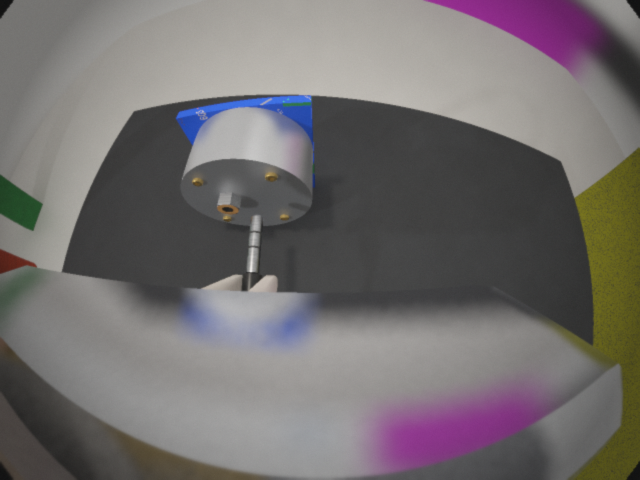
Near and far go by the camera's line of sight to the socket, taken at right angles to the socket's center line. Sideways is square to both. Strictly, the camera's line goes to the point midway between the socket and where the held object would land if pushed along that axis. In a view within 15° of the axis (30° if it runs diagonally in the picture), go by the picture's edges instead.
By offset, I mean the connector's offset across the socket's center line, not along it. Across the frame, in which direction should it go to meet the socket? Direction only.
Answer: left
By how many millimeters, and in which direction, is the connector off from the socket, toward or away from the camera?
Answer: 8.3 mm toward the camera
